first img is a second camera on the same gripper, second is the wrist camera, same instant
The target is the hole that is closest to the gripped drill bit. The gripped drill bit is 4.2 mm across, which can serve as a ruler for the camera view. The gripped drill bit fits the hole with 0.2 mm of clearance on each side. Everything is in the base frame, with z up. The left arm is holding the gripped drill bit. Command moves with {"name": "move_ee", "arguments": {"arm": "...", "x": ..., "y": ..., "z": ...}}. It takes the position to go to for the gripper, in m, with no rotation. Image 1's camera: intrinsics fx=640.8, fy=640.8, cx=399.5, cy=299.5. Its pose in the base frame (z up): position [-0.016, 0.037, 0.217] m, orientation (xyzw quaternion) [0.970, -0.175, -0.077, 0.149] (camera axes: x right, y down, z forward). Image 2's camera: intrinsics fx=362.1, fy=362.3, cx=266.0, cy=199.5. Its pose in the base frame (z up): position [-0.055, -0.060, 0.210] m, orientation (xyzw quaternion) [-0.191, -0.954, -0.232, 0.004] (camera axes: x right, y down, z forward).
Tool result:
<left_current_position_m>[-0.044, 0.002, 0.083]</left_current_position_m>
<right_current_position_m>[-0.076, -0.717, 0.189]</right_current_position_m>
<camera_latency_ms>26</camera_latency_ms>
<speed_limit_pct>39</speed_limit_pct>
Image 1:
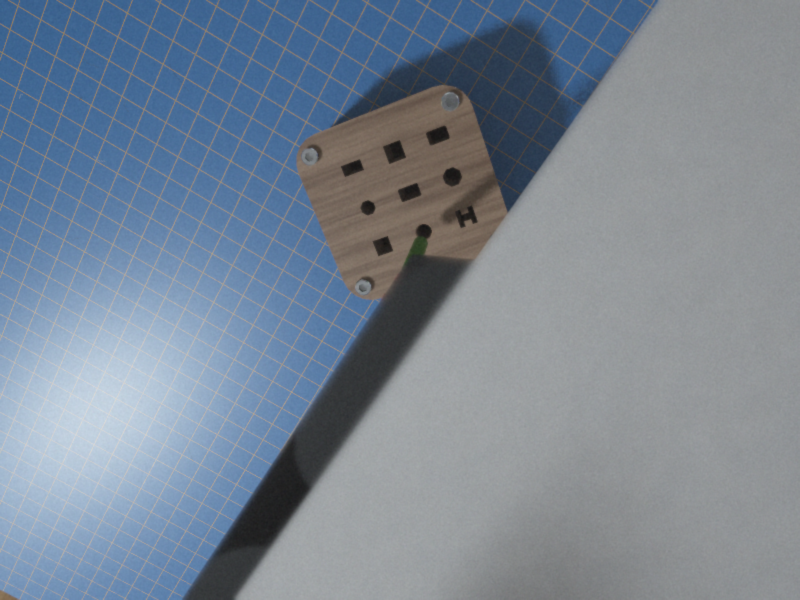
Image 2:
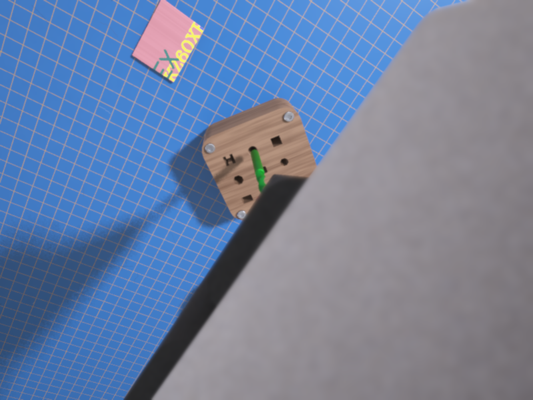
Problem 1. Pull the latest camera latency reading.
26 ms

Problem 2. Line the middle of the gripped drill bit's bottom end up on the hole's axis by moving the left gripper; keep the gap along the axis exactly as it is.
{"name": "move_ee", "arguments": {"arm": "left", "x": -0.043, "y": 0.003, "z": 0.083}}

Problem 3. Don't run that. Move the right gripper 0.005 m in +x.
{"name": "move_ee", "arguments": {"arm": "right", "x": -0.071, "y": -0.717, "z": 0.189}}
